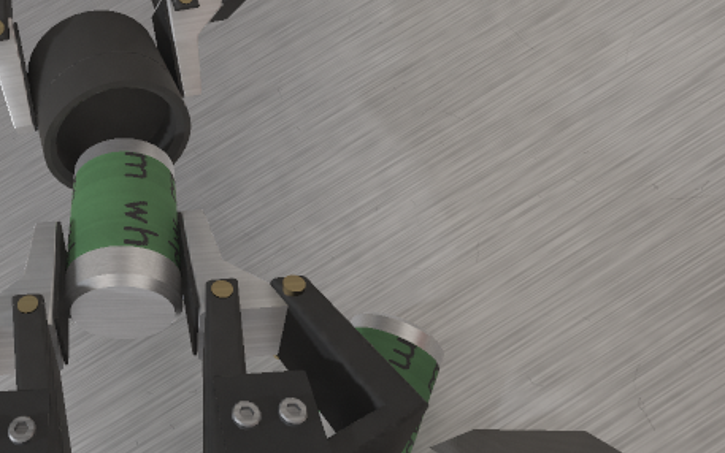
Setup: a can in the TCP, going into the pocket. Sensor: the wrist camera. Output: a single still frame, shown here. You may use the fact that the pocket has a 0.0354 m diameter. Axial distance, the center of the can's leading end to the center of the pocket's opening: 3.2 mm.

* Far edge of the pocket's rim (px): (132, 181)
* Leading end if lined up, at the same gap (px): (121, 150)
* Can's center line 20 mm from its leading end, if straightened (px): (142, 220)
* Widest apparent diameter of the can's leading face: 85 px
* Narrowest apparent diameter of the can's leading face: 59 px
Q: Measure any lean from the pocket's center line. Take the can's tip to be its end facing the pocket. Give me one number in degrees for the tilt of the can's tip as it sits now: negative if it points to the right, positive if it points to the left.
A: -14.1°
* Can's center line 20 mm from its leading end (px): (123, 223)
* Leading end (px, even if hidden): (124, 169)
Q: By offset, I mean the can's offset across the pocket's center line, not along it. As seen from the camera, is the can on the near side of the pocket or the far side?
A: far
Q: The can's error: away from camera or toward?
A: Away from the camera.
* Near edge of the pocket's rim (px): (102, 96)
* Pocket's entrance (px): (118, 142)
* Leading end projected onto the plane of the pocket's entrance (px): (121, 162)
